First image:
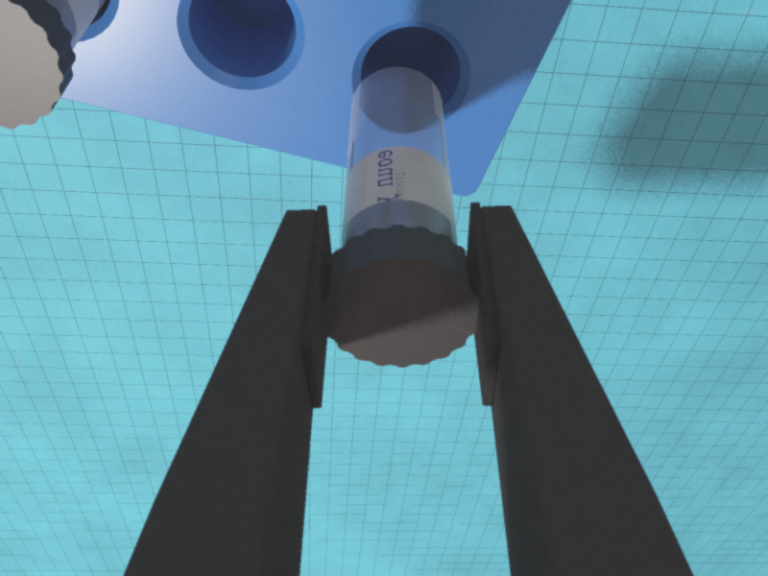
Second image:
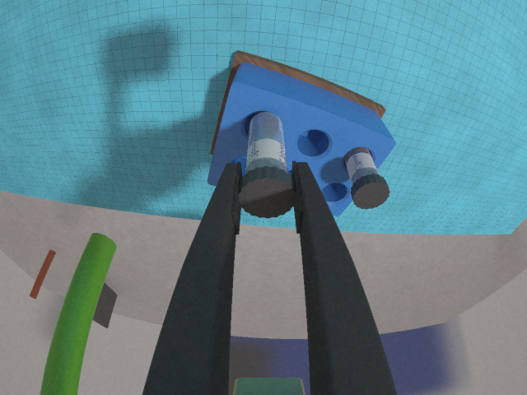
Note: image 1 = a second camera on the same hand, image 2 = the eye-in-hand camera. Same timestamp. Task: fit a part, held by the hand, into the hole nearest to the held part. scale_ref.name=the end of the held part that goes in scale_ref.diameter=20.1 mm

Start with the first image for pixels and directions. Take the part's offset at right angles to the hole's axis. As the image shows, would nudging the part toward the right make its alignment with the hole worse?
No
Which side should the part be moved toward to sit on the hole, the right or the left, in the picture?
right
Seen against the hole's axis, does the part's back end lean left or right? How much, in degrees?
2° left
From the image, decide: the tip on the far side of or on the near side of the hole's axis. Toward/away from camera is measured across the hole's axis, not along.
Far side
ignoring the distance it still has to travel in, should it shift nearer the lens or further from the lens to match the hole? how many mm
nearer the lens, 4.2 mm
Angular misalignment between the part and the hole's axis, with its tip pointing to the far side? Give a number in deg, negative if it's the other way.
-1
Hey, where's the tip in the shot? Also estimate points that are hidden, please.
(396, 106)
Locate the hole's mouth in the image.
(411, 79)
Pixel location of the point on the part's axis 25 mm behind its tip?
(397, 172)
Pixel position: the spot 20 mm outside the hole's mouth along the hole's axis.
(417, 126)
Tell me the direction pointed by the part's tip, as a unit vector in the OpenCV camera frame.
[0.00, -0.70, 0.71]
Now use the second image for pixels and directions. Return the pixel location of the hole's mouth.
(260, 128)
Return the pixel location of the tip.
(265, 125)
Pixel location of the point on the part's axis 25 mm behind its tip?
(266, 147)
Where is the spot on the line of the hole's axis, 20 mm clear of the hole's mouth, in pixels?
(259, 146)
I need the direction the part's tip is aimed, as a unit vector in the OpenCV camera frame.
[0.00, -0.70, 0.71]
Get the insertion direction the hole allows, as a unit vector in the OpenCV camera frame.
[0.04, -0.71, 0.70]
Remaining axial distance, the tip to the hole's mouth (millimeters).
3.4 mm
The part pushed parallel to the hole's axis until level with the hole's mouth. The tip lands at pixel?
(266, 122)
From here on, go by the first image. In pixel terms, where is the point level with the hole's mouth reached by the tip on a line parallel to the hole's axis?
(396, 99)
